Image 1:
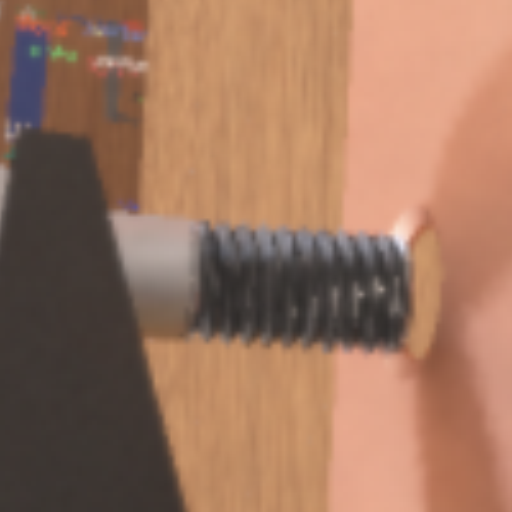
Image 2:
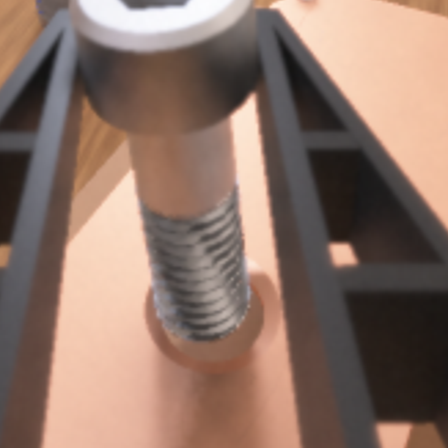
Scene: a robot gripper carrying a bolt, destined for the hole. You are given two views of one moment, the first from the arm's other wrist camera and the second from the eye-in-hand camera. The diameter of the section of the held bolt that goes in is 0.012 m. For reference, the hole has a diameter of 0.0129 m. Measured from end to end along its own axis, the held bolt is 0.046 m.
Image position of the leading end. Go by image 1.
(398, 295)

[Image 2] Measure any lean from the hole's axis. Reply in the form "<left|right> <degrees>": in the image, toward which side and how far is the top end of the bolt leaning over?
left 4

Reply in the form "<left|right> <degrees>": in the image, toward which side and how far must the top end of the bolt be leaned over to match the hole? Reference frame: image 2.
right 4

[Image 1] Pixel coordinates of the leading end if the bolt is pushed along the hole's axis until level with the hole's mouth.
(403, 296)

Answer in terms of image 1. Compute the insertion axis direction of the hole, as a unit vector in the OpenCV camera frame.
[0.99, 0.13, 0.09]

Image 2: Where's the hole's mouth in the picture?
(212, 306)

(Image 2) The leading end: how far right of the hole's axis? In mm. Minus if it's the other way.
-1.1

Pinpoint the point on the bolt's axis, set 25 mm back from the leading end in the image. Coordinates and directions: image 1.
(139, 276)

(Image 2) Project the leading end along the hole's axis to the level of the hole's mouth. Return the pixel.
(203, 304)

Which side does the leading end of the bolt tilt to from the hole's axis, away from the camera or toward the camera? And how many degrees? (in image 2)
0°

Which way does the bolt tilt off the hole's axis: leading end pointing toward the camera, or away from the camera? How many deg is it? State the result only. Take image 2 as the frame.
0°

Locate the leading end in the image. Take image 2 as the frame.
(203, 301)

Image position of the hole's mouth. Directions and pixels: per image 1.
(408, 291)

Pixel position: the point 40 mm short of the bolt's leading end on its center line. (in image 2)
(166, 34)

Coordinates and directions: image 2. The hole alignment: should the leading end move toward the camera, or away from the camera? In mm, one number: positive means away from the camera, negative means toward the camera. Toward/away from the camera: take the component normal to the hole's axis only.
-0.3

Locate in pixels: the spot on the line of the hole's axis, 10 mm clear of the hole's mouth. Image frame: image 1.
(305, 279)
